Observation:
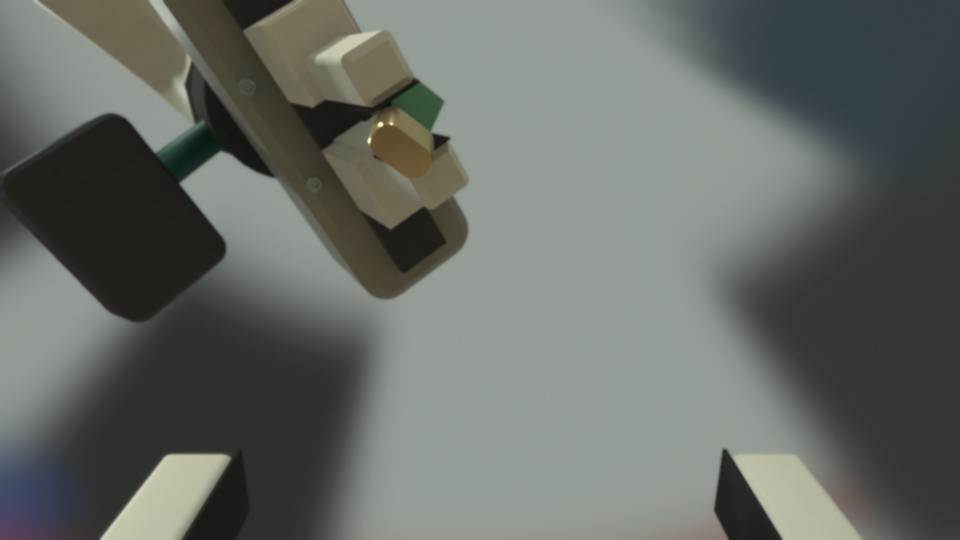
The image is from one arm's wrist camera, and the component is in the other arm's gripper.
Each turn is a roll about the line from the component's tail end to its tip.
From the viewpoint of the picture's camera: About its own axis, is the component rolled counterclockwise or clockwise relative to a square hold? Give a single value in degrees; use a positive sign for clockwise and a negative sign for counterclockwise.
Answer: -24
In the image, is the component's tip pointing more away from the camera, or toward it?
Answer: Toward
